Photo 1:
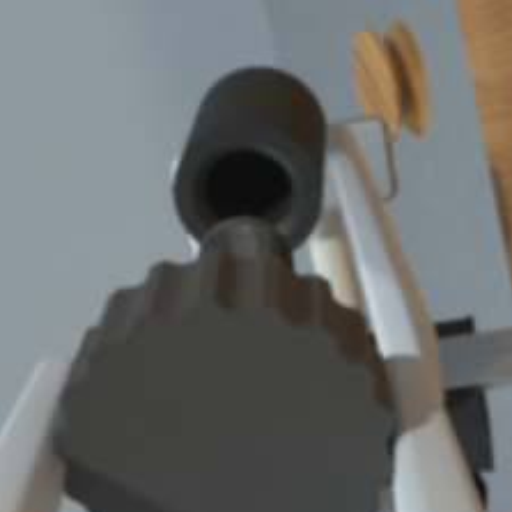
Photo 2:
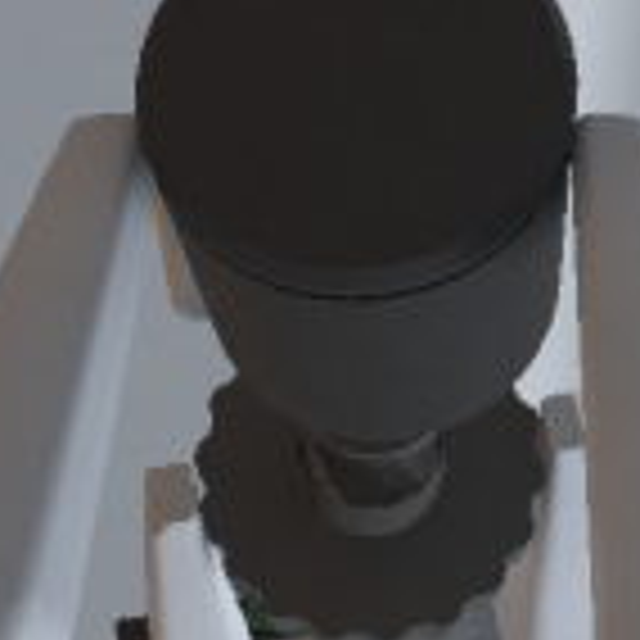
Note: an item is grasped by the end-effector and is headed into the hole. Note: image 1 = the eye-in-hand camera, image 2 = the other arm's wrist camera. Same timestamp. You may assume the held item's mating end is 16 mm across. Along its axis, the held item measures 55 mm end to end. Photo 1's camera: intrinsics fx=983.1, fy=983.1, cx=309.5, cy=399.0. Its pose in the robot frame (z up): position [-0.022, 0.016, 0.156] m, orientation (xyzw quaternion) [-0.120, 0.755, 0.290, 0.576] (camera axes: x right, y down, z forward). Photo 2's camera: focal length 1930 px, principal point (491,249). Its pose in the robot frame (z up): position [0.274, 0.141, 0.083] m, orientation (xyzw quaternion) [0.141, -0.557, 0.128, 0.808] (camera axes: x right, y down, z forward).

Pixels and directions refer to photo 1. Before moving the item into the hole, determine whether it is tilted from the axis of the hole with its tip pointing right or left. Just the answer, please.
Left
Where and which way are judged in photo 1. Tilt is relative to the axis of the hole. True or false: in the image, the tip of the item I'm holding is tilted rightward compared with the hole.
False
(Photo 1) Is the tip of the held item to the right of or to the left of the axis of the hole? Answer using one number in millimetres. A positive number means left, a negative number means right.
-2
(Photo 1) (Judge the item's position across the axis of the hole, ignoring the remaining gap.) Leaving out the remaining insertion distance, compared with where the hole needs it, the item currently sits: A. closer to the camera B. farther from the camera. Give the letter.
A
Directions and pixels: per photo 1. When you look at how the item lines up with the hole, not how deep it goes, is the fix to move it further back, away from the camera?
Yes
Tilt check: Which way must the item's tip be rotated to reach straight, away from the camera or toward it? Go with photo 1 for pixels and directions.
The tip must be rotated 5° toward the camera.
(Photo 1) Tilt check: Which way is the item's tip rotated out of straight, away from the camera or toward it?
The tip is rotated 5° away from the camera.
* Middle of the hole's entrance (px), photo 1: (247,196)
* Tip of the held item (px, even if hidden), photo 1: (246,262)
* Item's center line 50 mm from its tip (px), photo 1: (228,434)
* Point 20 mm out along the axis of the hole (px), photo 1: (237,248)
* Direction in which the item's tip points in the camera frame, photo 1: [-0.01, -0.52, 0.86]
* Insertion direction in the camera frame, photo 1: [0.04, -0.59, 0.81]
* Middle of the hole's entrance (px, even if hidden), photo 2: (383,269)
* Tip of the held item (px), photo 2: (375,373)
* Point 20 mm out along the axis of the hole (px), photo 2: (395,353)
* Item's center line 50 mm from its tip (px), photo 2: (370,480)
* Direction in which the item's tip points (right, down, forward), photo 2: [0.07, -0.30, -0.95]
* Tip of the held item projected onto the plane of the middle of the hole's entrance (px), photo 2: (356,268)
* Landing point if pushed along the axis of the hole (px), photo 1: (258,194)
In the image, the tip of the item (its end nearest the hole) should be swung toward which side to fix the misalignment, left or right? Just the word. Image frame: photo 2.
left
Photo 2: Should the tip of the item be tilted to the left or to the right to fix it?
The tip should be tilted to the left.
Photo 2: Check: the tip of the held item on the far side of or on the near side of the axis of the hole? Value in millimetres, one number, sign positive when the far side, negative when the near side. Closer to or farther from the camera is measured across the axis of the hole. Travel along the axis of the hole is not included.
0
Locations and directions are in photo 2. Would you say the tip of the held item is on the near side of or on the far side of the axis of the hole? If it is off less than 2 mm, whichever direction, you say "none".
none
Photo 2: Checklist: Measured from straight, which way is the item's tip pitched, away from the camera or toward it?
The tip is pitched 5° toward the camera.
